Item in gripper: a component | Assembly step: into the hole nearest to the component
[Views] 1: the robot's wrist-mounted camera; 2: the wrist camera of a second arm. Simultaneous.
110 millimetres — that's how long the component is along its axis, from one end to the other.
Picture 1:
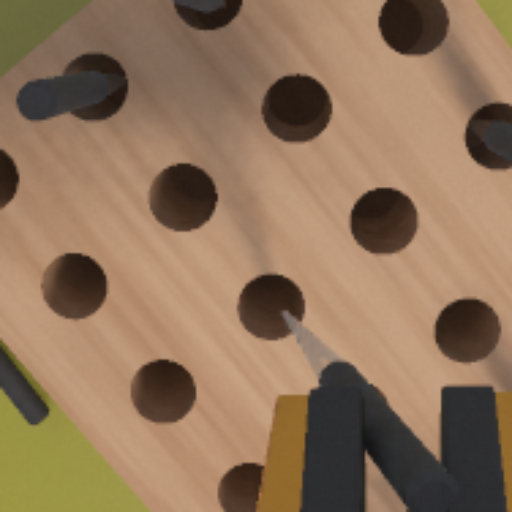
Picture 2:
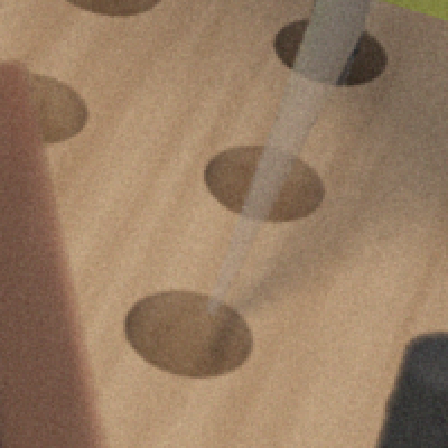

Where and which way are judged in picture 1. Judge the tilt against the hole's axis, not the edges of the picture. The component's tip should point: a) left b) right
b
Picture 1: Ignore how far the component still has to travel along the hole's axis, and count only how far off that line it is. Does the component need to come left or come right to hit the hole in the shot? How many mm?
Left, 2.8 mm
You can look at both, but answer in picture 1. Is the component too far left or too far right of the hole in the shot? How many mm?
Right, 2.8 mm
